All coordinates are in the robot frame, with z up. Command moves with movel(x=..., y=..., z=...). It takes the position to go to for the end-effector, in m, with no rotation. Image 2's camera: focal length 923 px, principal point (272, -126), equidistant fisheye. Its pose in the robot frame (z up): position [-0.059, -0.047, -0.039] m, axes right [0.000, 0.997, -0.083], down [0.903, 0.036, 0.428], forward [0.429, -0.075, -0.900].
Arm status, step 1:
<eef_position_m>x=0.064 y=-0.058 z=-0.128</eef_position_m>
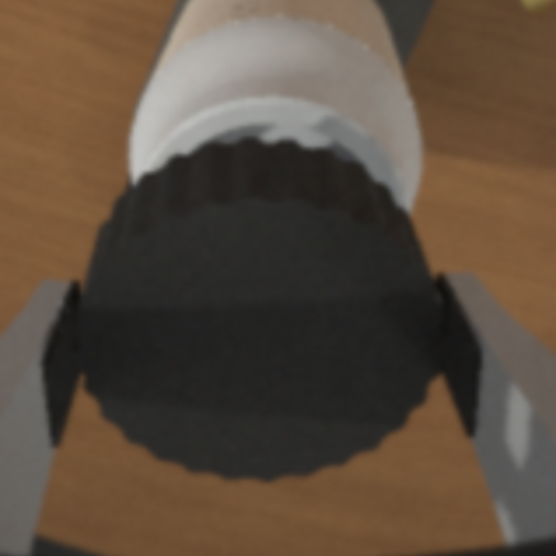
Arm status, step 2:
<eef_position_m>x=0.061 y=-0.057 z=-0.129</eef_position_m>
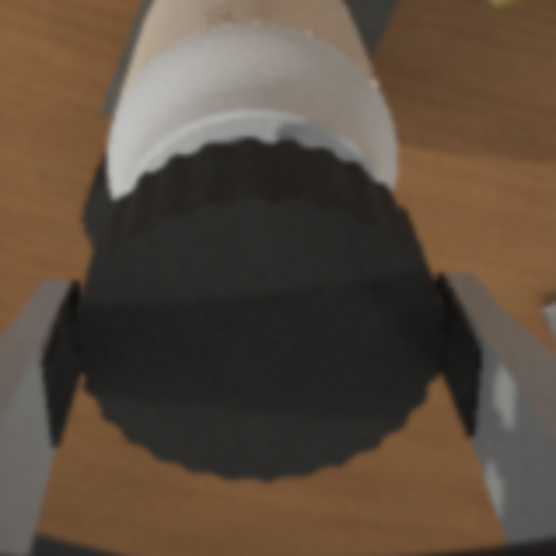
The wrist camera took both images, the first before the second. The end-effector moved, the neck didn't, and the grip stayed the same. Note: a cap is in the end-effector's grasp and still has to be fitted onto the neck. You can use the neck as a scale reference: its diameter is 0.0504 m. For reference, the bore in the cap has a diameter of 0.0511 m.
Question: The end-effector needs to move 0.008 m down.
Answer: movel(x=0.061, y=-0.057, z=-0.137)

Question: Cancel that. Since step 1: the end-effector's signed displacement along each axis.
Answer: x=-0.003 y=0.001 z=-0.001
